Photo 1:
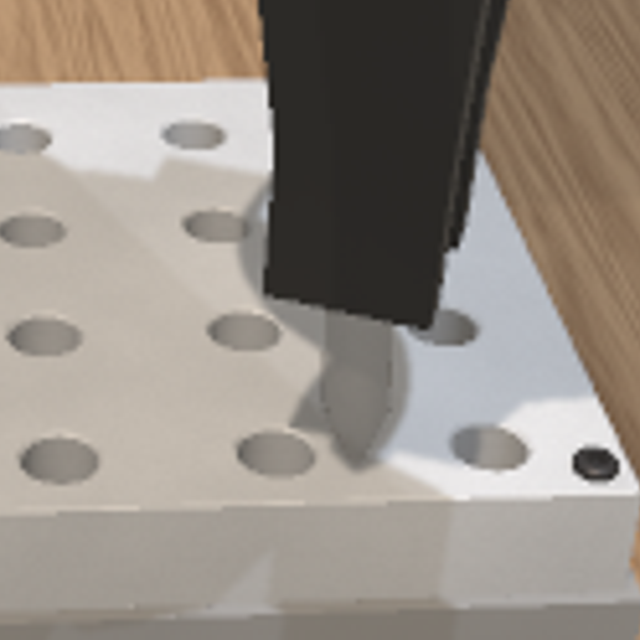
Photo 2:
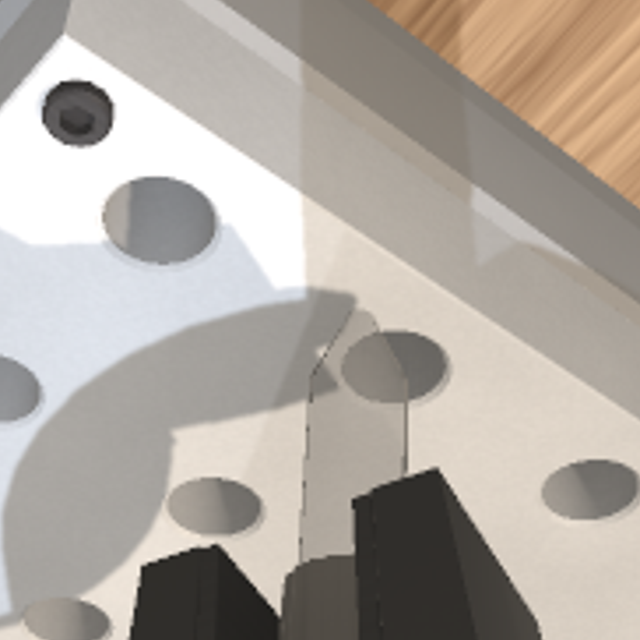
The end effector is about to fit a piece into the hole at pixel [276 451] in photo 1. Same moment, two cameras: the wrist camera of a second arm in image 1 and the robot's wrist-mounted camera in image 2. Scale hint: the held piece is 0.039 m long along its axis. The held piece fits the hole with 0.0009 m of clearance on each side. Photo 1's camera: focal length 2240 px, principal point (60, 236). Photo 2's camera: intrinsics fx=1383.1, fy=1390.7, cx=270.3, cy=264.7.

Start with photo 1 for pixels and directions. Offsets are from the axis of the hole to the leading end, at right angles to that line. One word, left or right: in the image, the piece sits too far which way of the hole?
right
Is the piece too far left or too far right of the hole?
right
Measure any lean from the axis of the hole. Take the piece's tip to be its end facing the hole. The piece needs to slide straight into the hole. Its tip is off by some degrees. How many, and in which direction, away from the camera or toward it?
7 degrees, toward the camera.
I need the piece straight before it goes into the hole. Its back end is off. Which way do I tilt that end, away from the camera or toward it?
Toward the camera.
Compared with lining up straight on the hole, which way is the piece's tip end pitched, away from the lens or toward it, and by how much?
Toward the lens, 7°
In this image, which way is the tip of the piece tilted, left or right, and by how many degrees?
Right, 4 degrees
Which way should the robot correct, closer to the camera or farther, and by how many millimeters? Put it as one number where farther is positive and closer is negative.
+3 mm
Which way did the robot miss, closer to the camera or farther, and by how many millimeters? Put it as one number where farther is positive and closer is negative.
-3 mm
